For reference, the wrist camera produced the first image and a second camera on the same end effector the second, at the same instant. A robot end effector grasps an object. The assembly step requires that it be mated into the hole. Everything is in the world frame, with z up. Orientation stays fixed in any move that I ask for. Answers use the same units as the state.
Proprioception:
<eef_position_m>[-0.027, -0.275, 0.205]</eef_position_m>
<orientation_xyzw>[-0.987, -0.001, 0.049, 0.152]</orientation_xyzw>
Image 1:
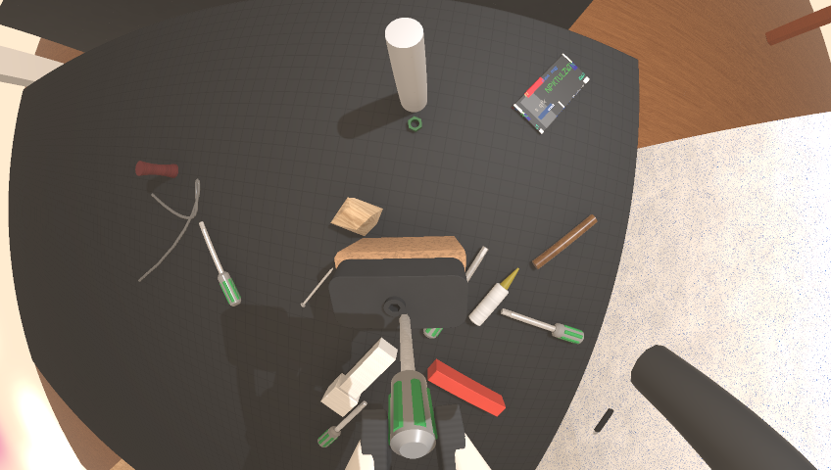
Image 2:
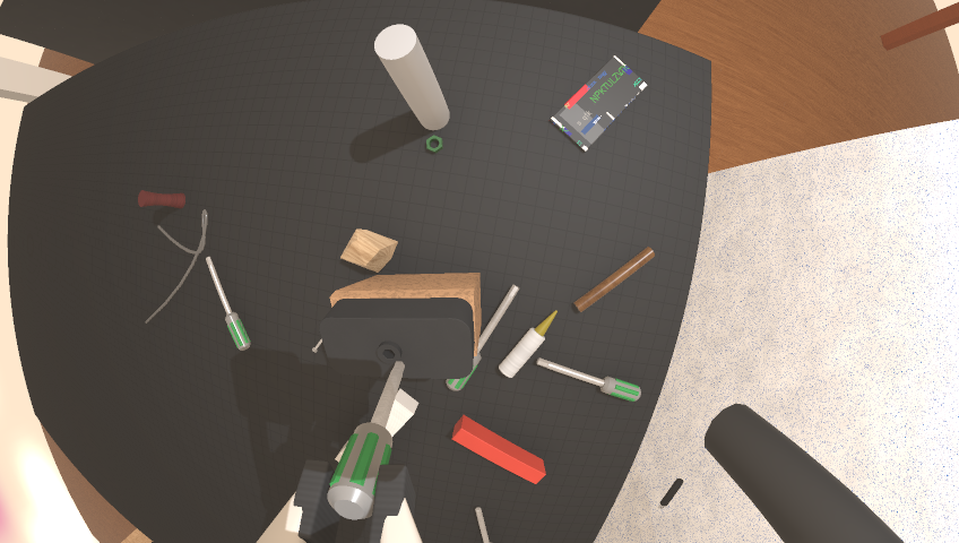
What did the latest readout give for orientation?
[-0.987, -0.001, 0.049, 0.152]
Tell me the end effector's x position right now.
-0.027
